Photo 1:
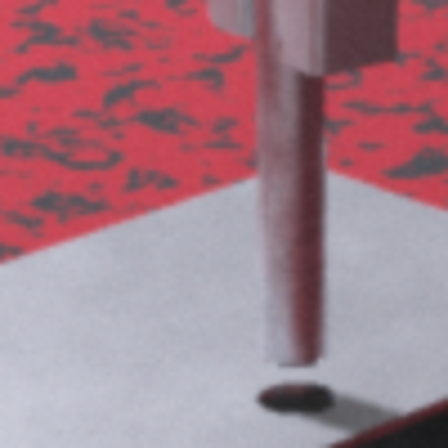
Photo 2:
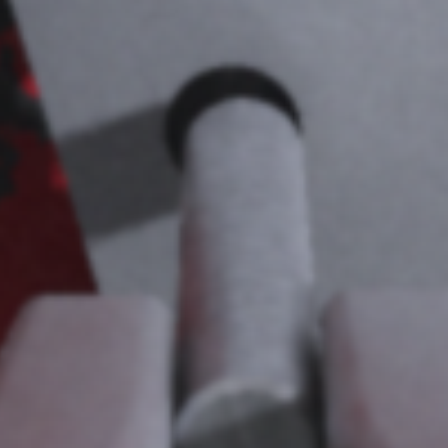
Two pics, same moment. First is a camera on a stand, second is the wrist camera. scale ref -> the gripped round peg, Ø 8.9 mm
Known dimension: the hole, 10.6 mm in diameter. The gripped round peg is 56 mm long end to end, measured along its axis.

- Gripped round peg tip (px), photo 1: [294, 356]
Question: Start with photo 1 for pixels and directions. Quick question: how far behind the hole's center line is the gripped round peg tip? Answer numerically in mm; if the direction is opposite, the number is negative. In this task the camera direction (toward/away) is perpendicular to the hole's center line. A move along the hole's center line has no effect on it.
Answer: 0.7
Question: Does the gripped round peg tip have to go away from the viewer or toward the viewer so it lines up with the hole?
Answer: Toward
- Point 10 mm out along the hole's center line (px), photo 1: [296, 325]
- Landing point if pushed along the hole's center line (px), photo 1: [295, 396]
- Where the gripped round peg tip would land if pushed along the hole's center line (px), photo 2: [242, 132]
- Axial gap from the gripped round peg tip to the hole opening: 5.5 mm
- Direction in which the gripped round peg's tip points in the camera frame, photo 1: [0.02, 0.97, 0.23]
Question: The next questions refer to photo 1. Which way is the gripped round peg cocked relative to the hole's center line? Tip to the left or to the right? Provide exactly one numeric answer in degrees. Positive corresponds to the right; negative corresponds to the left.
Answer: 0.0
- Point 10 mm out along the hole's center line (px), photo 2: [232, 171]
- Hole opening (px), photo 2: [232, 131]
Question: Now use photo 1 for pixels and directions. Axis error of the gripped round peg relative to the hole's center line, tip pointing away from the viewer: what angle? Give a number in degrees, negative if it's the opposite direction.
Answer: -0.1
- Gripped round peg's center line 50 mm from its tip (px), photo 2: [248, 410]
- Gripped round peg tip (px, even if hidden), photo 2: [242, 153]
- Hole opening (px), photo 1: [297, 398]
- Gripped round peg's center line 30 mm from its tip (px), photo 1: [291, 135]
